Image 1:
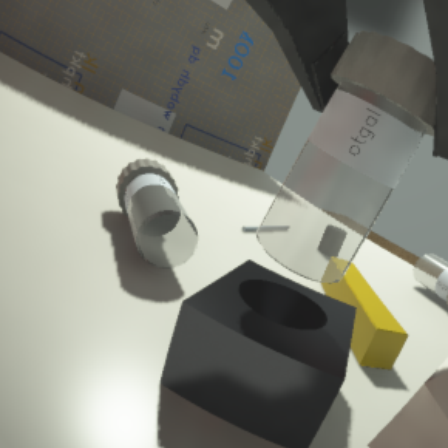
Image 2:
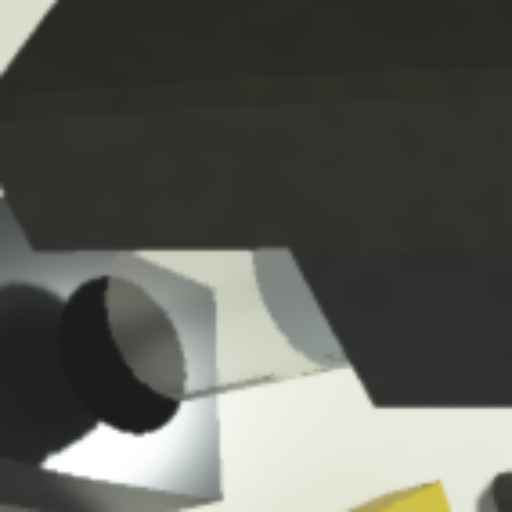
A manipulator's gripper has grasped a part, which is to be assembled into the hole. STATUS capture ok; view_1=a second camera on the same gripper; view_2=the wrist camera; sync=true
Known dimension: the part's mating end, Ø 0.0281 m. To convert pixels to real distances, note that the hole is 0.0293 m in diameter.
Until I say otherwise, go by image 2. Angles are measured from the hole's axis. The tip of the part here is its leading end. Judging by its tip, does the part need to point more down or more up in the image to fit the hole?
down

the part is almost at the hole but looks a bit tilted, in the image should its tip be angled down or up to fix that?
its tip should be angled down.

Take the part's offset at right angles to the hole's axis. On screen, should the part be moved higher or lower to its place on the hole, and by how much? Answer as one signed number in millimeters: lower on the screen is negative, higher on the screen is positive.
-2.9 mm

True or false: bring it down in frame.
True

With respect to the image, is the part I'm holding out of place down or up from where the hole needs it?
up

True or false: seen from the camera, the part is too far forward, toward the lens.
True

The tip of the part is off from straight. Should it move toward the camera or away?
toward
